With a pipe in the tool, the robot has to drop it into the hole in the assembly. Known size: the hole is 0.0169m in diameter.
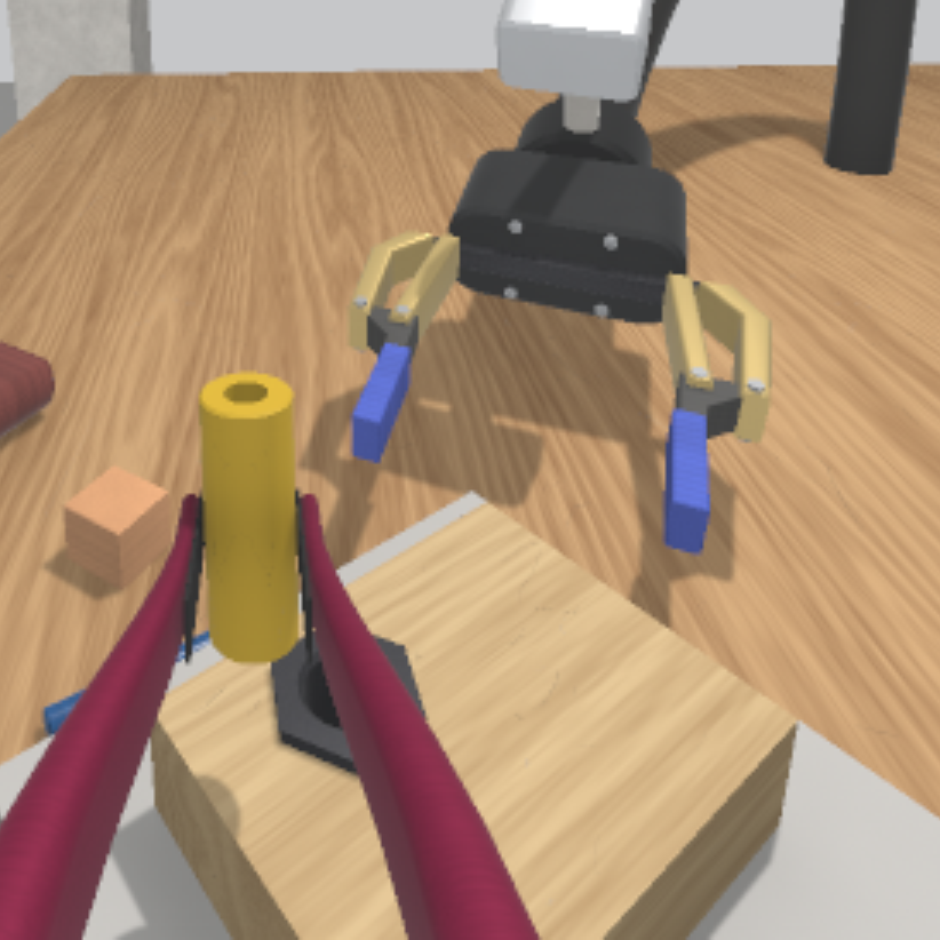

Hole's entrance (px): [345, 685]
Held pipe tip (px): [254, 629]
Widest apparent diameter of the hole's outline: 84 px
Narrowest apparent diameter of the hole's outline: 72 px
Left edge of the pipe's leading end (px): [209, 628]
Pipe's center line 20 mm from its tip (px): [250, 527]
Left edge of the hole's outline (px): [304, 684]
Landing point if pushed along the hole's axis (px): [257, 759]
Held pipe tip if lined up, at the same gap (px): [346, 563]
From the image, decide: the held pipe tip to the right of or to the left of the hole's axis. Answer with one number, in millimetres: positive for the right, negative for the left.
-17.3
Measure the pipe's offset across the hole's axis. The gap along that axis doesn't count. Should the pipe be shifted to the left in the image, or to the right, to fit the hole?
It should be shifted to the right.
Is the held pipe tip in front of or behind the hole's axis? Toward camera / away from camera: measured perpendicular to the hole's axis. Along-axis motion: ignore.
In front
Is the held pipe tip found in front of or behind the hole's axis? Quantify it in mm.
In front, 16.4 mm
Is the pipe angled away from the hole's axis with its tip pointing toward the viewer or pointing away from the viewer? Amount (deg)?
Toward, 6°
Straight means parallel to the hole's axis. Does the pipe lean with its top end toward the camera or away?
away
